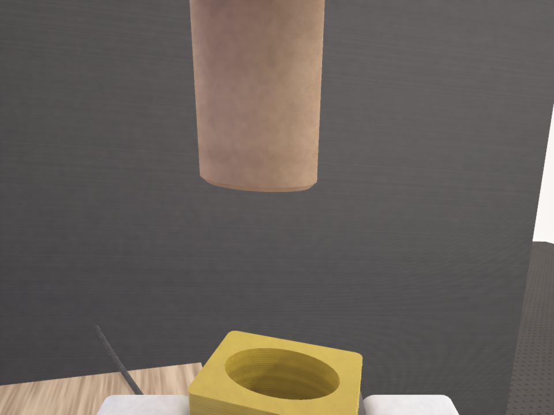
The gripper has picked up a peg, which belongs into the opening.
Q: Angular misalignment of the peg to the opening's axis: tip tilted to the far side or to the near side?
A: far side
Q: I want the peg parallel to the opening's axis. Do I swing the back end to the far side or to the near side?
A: far side
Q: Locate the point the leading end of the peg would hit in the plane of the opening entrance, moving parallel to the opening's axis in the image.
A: (256, 374)
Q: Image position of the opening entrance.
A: (280, 371)
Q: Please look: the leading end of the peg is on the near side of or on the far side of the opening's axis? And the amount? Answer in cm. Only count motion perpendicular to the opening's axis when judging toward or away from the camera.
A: near side, 0.06 cm
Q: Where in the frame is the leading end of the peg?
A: (257, 182)
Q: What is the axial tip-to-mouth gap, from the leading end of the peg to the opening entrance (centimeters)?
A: 2.39 cm
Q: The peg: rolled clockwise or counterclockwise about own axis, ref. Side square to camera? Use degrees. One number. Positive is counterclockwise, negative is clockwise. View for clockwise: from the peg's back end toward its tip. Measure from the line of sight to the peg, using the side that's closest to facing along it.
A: -19
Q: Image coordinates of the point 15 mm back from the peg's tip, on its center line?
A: (255, 30)
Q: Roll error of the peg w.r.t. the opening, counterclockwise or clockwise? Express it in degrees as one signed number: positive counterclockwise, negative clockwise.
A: 0
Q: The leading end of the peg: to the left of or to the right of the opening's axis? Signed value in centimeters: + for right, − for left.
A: -0.30
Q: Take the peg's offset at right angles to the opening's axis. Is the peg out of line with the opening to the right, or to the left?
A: left
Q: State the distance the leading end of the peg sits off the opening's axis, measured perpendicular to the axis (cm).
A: 0.31 cm
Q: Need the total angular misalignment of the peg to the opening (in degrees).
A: 5°
